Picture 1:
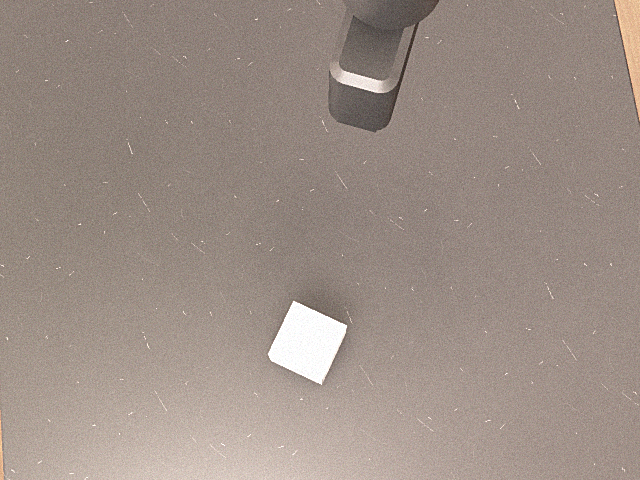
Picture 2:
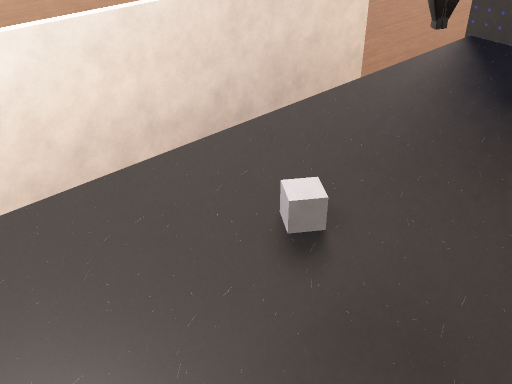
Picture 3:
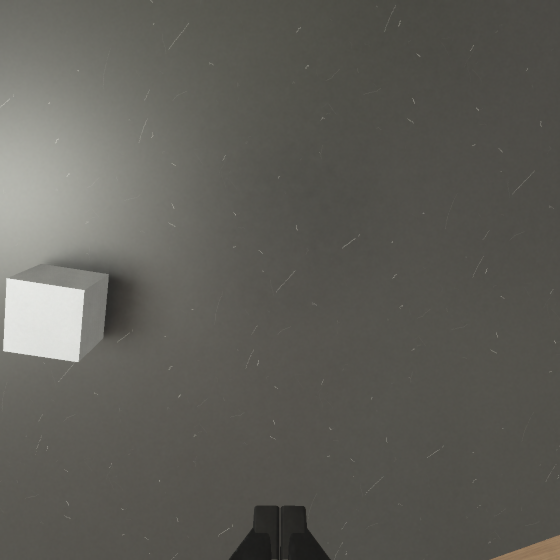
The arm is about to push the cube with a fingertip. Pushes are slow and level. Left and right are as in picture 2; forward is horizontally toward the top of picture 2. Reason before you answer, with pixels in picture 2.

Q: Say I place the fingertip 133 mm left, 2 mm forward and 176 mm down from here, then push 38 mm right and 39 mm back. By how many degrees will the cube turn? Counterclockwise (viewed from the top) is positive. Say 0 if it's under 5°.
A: Center of mass: [303, 204]
Path: [292, 182] to [330, 202]
Looking along the push, its line passes 21 mm left of the center of mass.
Pushing on the left turns it clockwise.
Answer: -45
